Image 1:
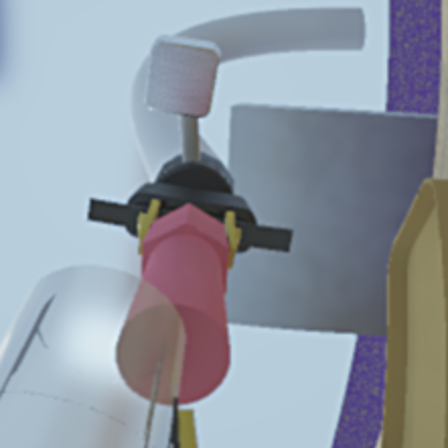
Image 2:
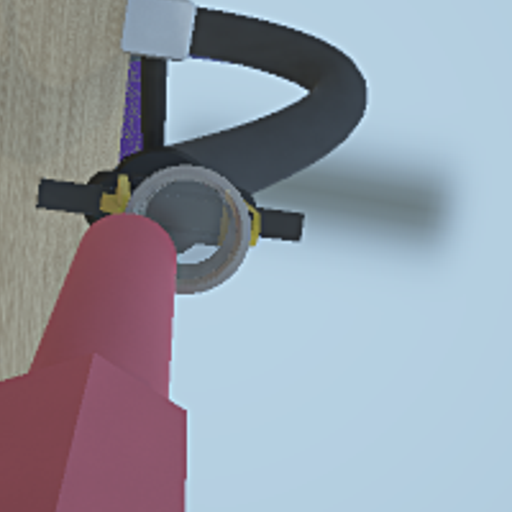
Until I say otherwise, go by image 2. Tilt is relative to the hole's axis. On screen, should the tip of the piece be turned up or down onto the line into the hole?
down
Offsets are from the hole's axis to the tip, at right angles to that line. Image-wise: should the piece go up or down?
Up
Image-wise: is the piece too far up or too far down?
Too far down
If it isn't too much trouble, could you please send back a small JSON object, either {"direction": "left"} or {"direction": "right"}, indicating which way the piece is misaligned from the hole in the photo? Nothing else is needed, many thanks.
{"direction": "left"}
